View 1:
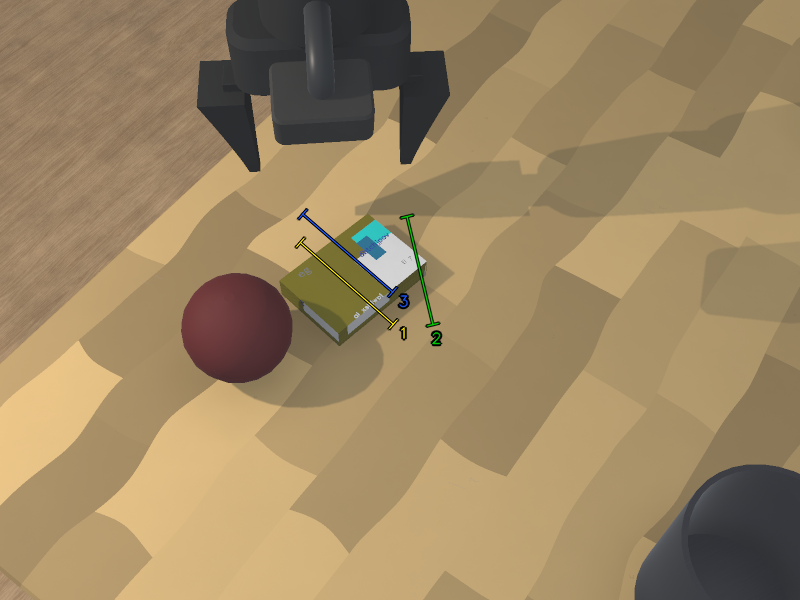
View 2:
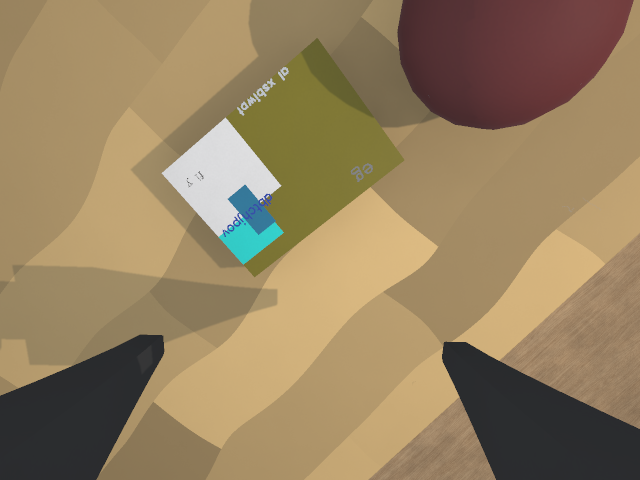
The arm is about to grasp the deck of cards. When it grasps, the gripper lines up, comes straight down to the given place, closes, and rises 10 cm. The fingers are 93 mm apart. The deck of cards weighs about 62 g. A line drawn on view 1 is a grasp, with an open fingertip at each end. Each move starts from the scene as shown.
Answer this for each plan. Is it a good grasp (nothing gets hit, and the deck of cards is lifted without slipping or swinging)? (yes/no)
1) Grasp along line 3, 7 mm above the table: no
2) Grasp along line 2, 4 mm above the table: no
